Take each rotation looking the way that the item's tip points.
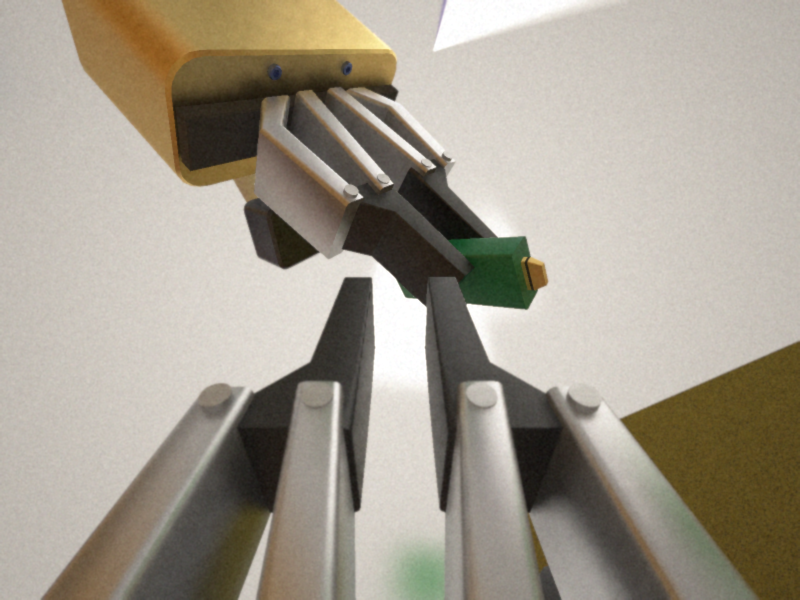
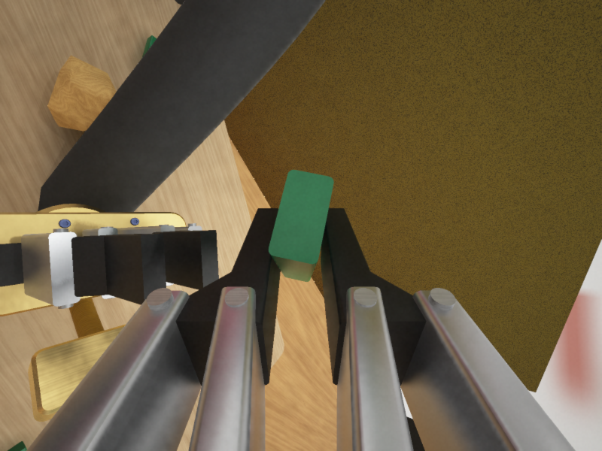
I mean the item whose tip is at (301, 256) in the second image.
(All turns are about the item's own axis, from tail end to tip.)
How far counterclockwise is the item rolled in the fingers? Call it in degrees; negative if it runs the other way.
-12

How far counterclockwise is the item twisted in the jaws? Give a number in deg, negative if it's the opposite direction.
-12
